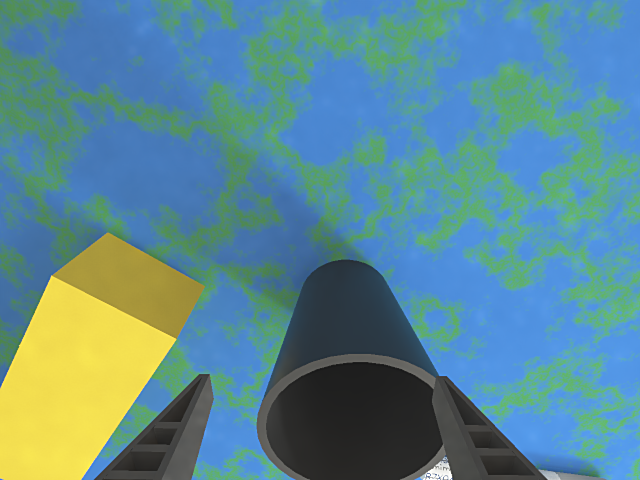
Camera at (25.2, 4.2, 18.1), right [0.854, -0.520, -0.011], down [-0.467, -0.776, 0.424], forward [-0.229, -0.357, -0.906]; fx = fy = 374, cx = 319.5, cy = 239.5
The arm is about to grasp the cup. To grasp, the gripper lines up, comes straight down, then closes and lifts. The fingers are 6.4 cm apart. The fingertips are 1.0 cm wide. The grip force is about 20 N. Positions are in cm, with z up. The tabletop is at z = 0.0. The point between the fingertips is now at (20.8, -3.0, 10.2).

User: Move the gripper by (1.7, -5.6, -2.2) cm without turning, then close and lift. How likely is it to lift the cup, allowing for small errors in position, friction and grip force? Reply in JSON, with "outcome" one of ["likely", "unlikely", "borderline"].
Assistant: {"outcome": "likely"}

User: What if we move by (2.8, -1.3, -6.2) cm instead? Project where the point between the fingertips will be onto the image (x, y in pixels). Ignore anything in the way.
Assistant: (394, 271)

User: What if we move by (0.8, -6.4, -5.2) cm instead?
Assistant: (407, 381)

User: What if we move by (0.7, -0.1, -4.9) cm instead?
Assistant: (338, 289)

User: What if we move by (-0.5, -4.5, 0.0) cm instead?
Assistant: (379, 479)
